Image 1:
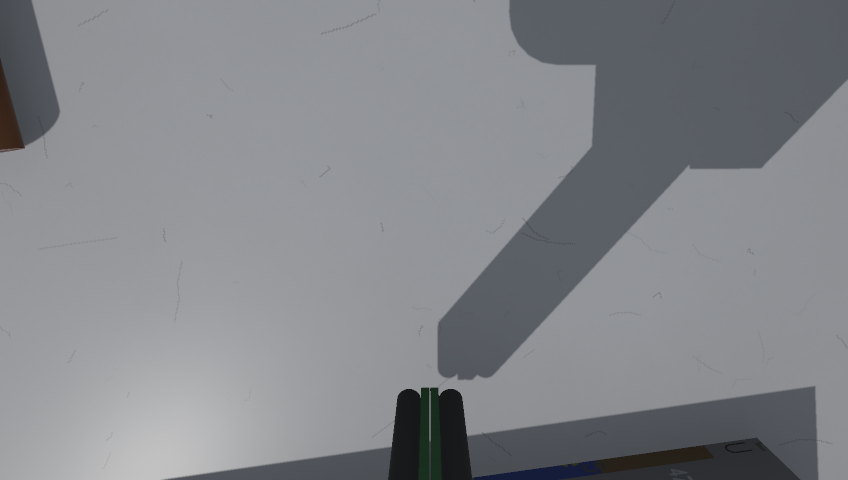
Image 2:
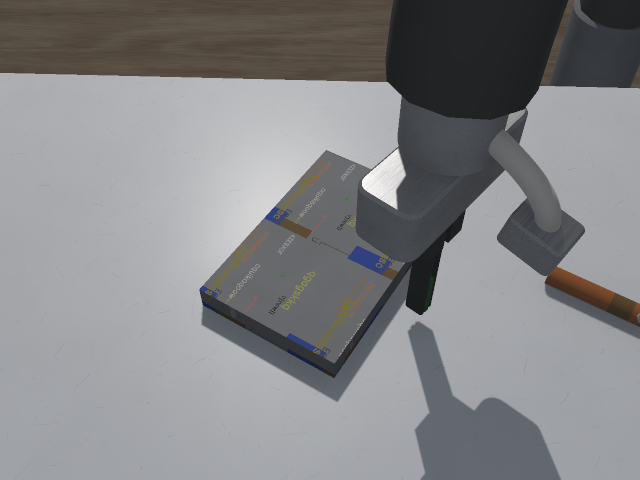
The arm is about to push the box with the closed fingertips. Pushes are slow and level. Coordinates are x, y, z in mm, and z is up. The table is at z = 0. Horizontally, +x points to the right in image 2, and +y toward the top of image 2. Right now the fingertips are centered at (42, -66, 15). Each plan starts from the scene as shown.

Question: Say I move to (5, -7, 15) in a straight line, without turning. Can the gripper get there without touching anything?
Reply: No

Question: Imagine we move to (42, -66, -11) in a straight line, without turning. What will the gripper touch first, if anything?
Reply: The table

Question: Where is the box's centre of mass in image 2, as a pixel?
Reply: (329, 251)
